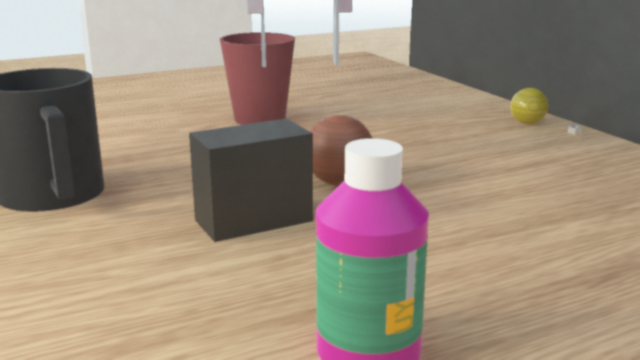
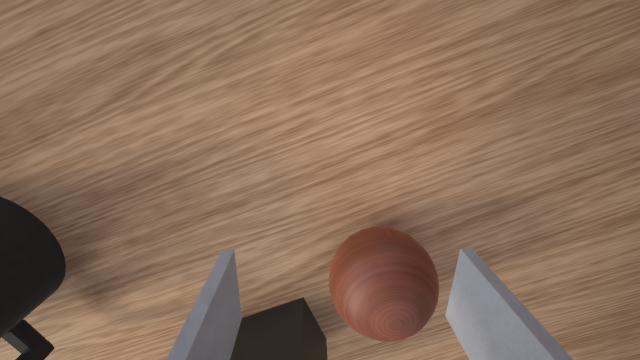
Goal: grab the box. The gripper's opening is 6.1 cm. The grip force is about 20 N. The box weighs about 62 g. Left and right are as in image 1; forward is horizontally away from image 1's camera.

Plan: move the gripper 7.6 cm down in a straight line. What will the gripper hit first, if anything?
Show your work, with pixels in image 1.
Path of the gripper's tip: (300, 63) to (300, 145)
Height above the table: 9.4 cm to 1.8 cm
Nothing is in the way.
Answer: Nothing
